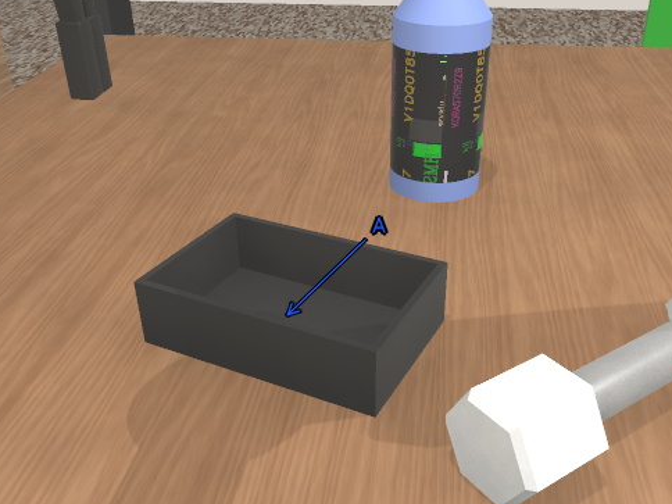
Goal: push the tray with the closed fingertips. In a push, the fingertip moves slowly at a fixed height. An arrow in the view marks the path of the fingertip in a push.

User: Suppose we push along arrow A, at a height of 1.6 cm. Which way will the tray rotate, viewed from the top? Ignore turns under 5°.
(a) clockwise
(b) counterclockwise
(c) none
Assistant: c
